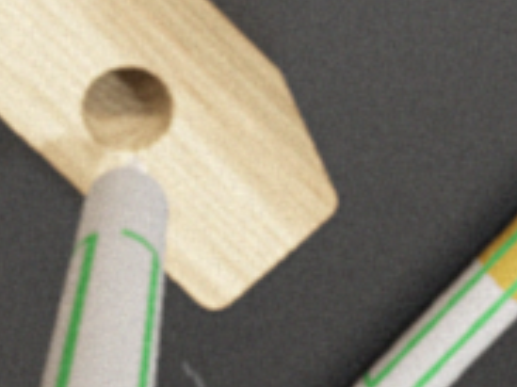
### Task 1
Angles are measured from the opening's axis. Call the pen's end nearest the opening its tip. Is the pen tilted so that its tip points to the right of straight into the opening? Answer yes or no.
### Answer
yes
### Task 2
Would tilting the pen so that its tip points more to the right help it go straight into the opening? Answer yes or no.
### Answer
no
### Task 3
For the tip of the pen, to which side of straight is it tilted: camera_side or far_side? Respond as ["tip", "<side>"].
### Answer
["tip", "far_side"]
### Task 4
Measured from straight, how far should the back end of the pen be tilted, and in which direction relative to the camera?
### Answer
6°, away from the camera
